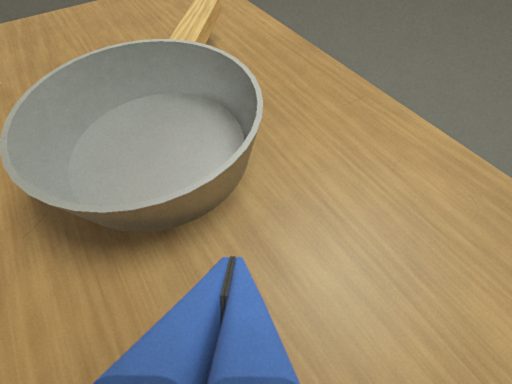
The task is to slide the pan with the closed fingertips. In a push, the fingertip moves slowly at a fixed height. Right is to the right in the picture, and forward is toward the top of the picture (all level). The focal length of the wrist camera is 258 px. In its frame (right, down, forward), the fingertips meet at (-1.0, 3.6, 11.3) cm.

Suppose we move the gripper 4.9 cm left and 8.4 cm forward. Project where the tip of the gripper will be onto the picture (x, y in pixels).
(159, 135)

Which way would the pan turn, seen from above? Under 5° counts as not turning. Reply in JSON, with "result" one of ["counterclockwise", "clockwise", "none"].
{"result": "none"}

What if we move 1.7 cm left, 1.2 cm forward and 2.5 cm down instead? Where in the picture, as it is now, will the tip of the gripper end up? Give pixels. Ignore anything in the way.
(206, 264)

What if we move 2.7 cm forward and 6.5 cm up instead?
(219, 117)

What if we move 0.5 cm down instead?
(233, 277)
